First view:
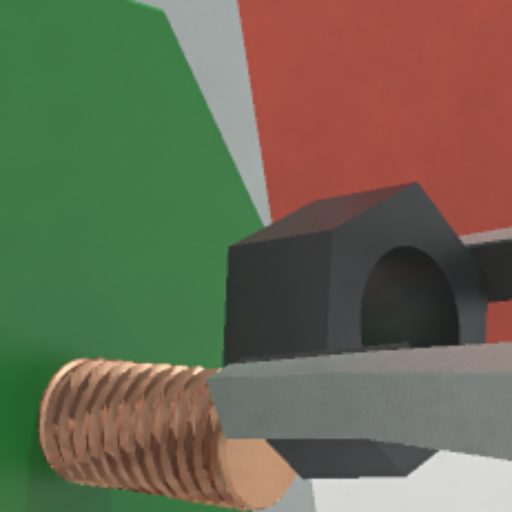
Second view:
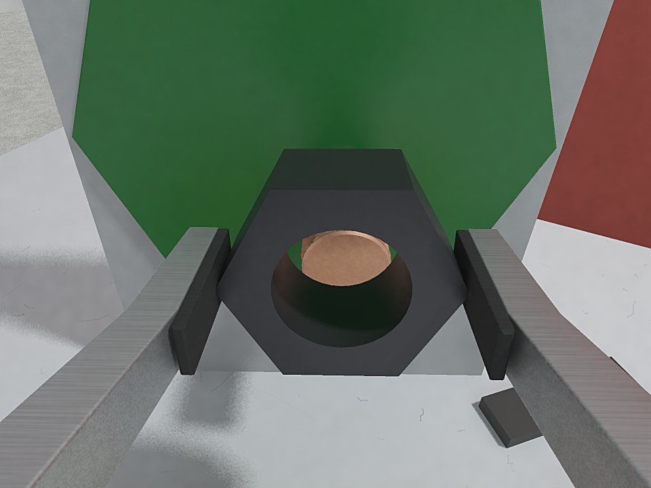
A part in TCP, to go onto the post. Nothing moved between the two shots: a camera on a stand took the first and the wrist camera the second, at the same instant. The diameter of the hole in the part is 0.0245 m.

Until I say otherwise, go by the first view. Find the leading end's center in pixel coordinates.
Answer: [307, 339]
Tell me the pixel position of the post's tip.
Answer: [266, 443]
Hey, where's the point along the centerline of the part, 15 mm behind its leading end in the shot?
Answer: [382, 331]
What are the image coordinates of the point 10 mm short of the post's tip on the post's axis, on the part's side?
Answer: [314, 449]
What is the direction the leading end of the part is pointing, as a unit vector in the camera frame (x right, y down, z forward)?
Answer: [-0.70, 0.01, 0.71]
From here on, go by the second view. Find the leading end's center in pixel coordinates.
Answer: [341, 237]
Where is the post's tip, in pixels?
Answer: [346, 268]
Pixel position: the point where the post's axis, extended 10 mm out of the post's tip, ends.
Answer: [347, 295]
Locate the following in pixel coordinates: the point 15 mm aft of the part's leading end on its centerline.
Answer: [341, 276]
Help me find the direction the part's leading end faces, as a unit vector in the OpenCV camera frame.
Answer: [0.03, -0.48, 0.87]
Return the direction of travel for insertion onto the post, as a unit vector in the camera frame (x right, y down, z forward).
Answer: [0.00, -0.62, 0.79]
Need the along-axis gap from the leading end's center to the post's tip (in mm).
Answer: 13.7
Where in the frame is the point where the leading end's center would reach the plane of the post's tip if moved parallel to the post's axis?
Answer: [340, 201]
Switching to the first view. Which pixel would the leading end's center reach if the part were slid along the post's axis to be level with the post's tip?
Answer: [238, 334]
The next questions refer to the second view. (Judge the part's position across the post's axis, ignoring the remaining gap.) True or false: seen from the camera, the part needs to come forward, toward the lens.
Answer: False
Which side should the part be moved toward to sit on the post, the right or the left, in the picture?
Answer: right
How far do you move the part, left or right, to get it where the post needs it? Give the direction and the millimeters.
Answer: 0.8 mm right
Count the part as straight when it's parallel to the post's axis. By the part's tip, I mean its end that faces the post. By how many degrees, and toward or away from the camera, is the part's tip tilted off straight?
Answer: 9 degrees, away from the camera.
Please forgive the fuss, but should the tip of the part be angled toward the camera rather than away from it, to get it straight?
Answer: Yes
